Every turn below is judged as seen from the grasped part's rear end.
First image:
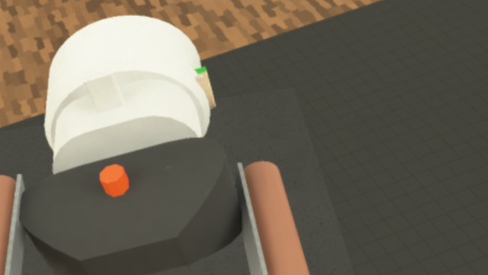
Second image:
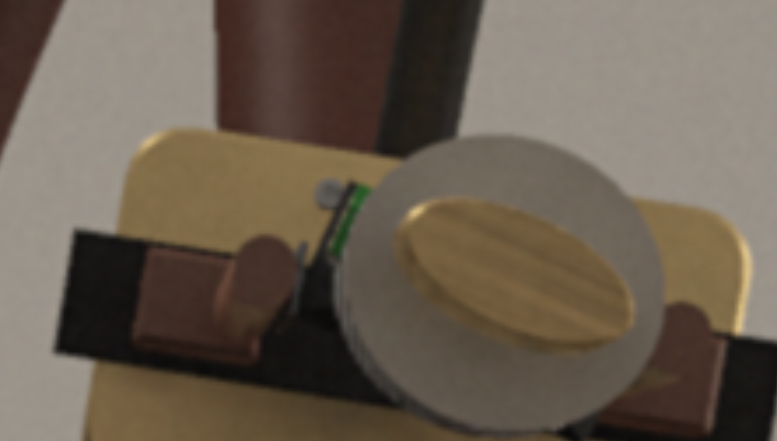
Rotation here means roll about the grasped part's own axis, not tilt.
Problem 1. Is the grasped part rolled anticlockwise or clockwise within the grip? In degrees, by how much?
anticlockwise, 16°
